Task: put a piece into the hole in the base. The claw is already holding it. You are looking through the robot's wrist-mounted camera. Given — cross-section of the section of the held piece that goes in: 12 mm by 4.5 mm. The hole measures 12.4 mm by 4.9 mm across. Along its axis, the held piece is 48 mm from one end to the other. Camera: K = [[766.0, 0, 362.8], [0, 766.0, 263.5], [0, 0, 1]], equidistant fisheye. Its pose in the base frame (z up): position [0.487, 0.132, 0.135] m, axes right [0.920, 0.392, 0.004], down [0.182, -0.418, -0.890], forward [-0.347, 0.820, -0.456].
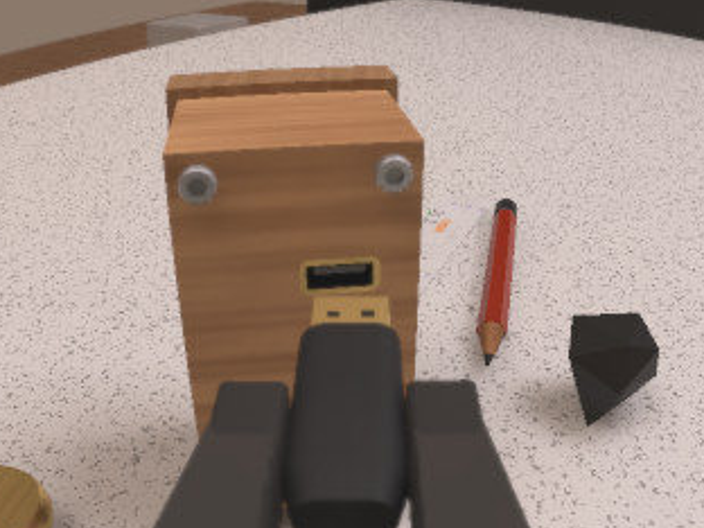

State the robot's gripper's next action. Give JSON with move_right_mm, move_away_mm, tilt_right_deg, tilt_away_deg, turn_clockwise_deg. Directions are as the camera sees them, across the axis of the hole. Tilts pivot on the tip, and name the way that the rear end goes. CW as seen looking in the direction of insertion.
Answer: {"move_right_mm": -0.4, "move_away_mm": 3.0, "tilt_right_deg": 9, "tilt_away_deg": 2, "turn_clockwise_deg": 1}
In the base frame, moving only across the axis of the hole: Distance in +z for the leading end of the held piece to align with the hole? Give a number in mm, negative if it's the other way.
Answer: -3
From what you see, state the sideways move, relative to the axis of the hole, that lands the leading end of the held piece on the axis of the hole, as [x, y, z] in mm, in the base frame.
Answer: [0.2, 0.1, -3.0]
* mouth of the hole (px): [340, 276]
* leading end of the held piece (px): [351, 307]
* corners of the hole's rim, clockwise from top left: [305, 266], [373, 261], [373, 285], [306, 290]
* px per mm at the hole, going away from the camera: 4.8
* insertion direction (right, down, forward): [-0.15, -0.45, 0.88]
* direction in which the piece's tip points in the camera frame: [0.00, -0.45, 0.89]
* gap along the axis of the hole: 17 mm
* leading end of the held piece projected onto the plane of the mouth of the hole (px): [338, 261]
